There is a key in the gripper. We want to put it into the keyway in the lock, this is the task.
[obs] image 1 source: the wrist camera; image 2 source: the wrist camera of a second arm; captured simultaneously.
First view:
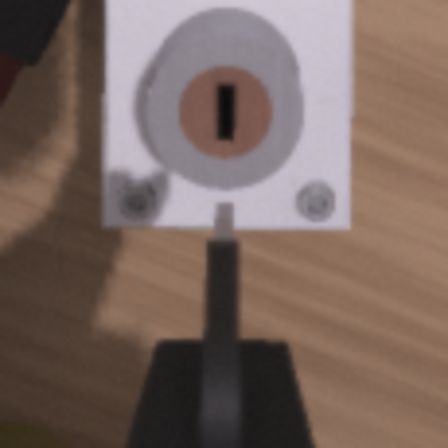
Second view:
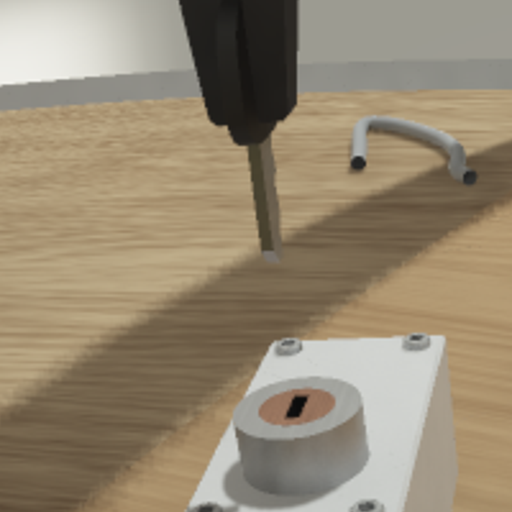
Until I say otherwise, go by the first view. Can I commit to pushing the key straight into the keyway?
Yes. It's lined up and straight, so slide it straight in.
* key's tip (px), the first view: (224, 213)
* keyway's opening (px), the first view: (225, 112)
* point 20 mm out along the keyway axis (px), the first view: (224, 180)
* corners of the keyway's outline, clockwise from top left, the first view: (216, 83), (235, 83), (234, 141), (215, 140)
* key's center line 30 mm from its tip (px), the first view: (221, 380)
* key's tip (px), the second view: (275, 259)
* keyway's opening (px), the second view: (296, 406)
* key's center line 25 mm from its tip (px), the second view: (256, 114)
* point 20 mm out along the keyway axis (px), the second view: (281, 302)
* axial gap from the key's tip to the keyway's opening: 27.8 mm
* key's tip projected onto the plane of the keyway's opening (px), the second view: (297, 406)
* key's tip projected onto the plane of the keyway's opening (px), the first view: (225, 112)
